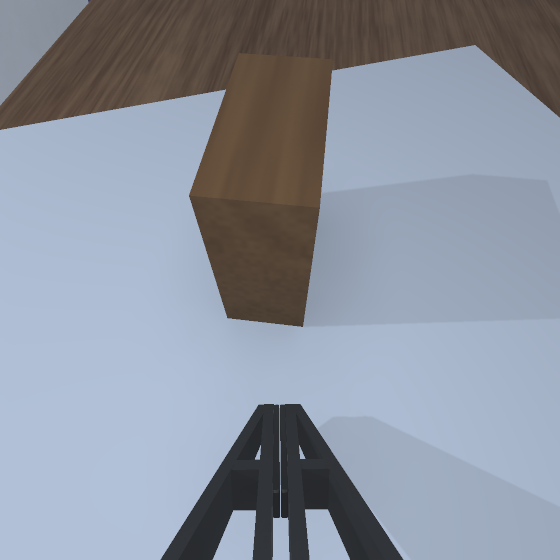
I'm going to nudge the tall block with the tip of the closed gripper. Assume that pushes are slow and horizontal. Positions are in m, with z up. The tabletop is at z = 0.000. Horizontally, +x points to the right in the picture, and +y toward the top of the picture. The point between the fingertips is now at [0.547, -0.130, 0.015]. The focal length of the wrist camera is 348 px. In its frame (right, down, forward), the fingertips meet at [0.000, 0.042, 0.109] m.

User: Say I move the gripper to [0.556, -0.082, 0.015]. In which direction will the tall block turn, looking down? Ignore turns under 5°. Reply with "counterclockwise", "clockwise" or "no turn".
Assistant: counterclockwise

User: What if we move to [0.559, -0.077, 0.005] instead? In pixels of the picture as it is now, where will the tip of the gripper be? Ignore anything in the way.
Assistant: [309, 285]
